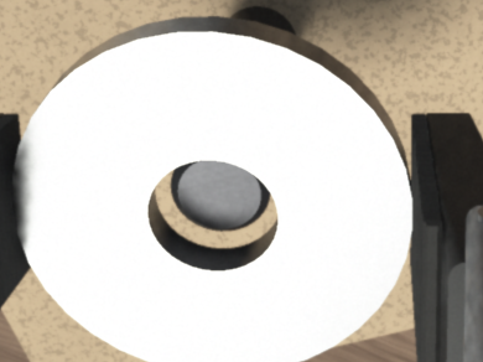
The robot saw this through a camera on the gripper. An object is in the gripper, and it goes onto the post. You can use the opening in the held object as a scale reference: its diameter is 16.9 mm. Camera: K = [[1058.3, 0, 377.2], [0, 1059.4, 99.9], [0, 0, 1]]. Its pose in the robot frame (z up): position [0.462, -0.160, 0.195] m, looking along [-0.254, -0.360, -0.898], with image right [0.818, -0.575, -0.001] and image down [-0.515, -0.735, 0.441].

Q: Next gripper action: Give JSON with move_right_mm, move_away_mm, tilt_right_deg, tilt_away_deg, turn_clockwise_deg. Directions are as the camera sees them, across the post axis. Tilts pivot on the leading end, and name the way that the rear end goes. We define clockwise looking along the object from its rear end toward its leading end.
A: {"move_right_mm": 0.0, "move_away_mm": 1.0, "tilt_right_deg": 0, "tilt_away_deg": 0, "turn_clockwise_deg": 0}
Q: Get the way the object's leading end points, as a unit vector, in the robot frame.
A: [0.00, 0.00, -1.00]
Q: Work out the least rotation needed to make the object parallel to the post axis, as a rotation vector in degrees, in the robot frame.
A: [0, 0, 0]
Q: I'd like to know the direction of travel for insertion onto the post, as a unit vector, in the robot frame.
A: [0.00, 0.00, -1.00]
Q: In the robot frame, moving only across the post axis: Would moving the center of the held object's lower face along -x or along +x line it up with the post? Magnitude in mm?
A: -x, 1 mm
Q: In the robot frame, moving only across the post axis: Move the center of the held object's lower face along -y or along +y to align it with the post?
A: -y
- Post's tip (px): [219, 193]
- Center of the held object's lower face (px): [218, 194]
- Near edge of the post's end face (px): [228, 159]
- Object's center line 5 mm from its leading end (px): [213, 215]
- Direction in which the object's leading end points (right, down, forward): [0.00, -0.44, 0.90]
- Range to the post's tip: 14.5 cm
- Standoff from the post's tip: 2 mm
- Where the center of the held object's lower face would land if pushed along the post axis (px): [220, 187]
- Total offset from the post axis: 1 mm
